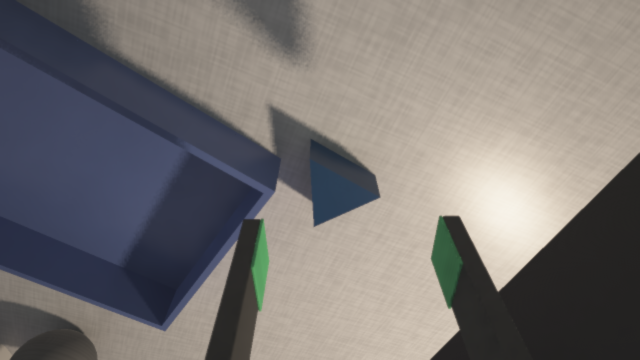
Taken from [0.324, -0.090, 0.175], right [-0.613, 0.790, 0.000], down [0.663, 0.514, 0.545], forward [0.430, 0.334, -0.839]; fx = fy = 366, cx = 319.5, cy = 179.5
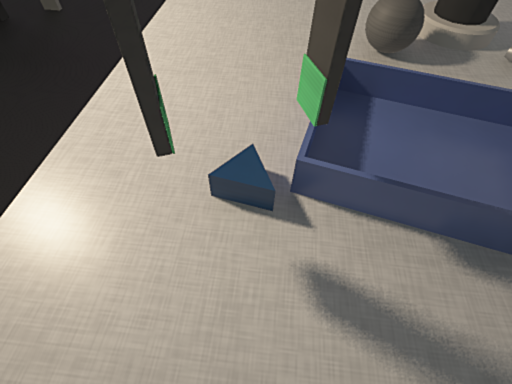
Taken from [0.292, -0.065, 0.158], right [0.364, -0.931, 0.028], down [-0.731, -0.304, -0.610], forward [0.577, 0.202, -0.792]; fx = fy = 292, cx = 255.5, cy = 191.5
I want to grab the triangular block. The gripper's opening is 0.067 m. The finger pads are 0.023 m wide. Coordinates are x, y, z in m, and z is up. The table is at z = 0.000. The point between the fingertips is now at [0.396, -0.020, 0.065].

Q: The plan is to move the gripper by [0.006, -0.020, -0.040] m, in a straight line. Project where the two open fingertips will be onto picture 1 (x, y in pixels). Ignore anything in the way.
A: [235, 172] and [374, 169]

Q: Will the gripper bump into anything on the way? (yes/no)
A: yes

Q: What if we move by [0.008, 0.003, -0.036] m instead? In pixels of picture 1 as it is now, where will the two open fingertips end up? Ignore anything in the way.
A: [272, 203] and [408, 201]

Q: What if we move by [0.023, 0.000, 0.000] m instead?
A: [237, 272] and [394, 269]
